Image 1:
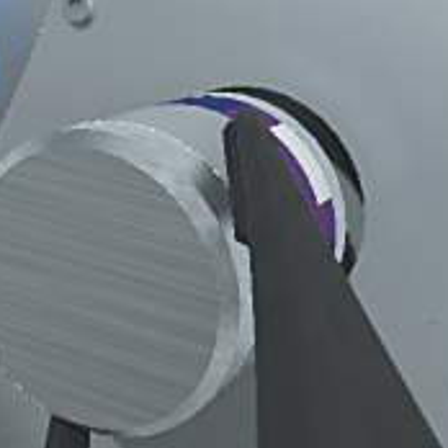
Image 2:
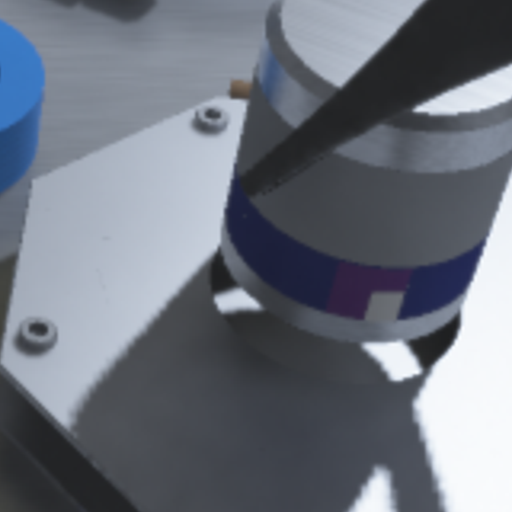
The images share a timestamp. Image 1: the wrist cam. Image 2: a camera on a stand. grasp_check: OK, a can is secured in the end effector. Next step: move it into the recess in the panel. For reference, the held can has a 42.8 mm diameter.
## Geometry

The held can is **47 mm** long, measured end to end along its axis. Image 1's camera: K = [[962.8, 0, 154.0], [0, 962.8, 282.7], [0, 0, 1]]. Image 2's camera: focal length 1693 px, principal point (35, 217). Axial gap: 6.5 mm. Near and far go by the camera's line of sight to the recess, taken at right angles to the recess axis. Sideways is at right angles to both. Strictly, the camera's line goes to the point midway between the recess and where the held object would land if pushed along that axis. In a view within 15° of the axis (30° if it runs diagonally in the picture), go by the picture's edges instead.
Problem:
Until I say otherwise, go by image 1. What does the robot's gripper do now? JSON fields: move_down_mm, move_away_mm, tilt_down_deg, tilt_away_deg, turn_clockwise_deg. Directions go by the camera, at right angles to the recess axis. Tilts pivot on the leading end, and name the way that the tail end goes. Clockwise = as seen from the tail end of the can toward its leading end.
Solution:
{"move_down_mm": 0.4, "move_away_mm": 0.0, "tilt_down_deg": 0, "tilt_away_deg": 0, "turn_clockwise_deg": 0}
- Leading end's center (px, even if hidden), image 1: (229, 216)
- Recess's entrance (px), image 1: (244, 210)
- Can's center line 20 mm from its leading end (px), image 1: (177, 243)
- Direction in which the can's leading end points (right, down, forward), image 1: [0.47, -0.27, 0.84]
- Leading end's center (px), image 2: (342, 261)
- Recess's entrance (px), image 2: (335, 290)
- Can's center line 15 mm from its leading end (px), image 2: (361, 194)
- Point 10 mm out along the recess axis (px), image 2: (347, 247)
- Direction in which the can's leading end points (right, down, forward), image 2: [-0.09, 0.75, 0.66]
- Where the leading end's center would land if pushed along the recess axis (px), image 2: (335, 288)
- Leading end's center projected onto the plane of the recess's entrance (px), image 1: (243, 208)
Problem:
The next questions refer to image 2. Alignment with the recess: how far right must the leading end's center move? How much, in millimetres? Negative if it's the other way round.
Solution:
0.2
